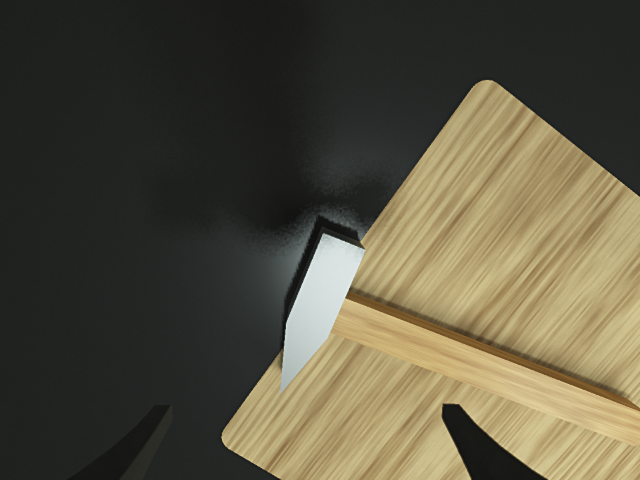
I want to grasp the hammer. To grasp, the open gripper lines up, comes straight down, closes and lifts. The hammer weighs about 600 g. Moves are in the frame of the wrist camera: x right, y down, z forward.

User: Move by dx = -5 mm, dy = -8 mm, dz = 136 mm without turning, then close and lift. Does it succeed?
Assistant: No

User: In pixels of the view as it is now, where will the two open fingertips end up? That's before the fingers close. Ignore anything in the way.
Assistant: [242, 309] and [371, 310]

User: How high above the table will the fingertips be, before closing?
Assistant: 11 mm

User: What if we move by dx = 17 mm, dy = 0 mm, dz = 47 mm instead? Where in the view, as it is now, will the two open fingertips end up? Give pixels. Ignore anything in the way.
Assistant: [251, 364] and [446, 363]

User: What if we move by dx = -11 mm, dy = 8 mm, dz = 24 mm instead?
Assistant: [167, 405] and [394, 404]

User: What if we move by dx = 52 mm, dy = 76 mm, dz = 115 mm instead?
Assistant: [328, 452] and [468, 451]

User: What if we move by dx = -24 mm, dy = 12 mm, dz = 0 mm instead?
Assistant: [98, 447] and [369, 445]

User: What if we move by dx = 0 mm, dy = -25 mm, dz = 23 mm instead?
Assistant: [195, 318] and [423, 318]

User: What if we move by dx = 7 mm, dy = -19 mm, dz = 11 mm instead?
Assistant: [202, 342] and [451, 342]
